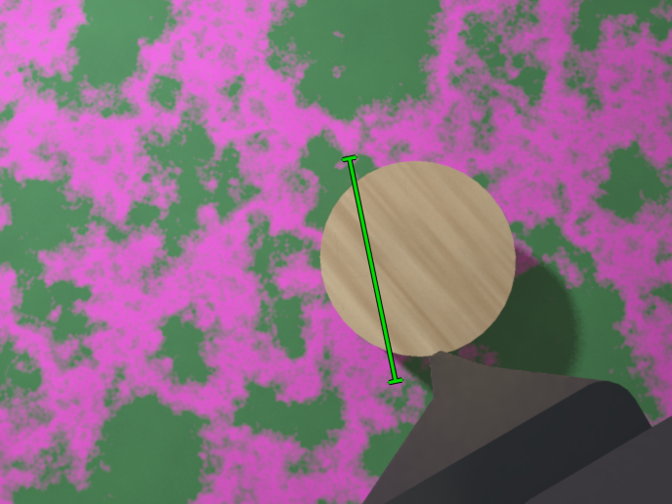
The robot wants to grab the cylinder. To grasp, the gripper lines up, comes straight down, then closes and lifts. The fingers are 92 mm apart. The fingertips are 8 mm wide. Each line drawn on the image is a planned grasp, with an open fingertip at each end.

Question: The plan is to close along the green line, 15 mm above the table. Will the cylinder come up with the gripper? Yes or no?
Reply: Yes
